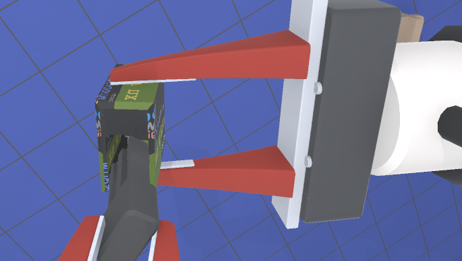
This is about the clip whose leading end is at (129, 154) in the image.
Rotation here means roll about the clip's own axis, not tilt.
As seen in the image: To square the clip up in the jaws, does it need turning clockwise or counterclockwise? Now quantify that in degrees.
counterclockwise, 31°
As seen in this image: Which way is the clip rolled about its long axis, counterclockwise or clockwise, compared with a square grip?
clockwise
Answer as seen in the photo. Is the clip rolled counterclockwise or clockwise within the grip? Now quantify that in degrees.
clockwise, 31°
